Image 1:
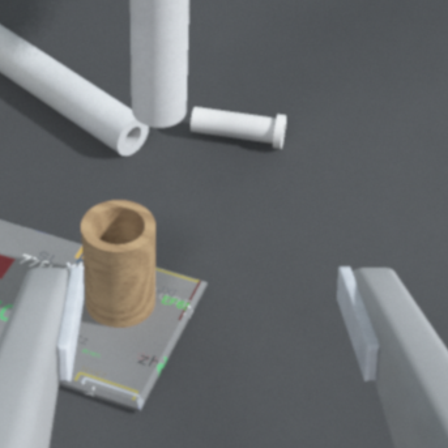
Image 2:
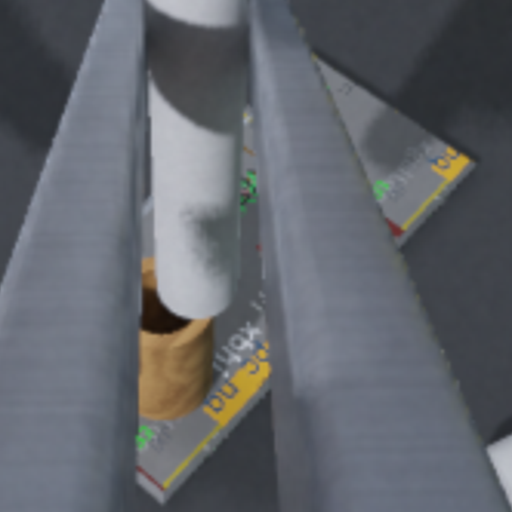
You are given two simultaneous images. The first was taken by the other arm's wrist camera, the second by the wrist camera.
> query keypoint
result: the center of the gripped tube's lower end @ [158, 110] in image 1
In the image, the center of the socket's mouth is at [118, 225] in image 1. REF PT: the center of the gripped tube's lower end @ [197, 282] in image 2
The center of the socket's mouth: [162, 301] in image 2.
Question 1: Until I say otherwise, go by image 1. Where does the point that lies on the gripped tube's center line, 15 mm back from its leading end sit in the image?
[159, 45]

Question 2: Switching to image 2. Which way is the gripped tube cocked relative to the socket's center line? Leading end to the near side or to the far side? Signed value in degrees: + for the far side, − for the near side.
0

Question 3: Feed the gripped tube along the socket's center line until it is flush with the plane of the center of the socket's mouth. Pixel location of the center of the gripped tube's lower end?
[197, 366]

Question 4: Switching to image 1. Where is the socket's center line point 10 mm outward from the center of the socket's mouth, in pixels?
[117, 188]

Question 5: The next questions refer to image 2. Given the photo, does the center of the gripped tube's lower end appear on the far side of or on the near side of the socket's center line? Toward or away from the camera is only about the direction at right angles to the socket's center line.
Near side

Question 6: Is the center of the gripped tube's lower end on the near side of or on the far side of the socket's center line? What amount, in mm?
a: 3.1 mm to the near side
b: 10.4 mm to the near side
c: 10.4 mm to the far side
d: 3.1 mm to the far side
b

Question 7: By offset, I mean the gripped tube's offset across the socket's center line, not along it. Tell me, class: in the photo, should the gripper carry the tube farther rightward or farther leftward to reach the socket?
It should carry it farther leftward.

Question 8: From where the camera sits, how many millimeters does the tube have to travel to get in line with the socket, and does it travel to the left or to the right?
4.8 mm, to the left

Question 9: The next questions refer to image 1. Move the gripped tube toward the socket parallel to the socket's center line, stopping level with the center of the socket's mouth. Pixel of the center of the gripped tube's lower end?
[158, 198]

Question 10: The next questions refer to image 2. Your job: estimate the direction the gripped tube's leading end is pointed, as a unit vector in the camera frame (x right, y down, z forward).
[-0.01, 0.67, 0.74]

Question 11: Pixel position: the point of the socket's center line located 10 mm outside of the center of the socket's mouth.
[160, 264]

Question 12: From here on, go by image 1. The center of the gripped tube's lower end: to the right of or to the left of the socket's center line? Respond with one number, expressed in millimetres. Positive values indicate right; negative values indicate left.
+8.3
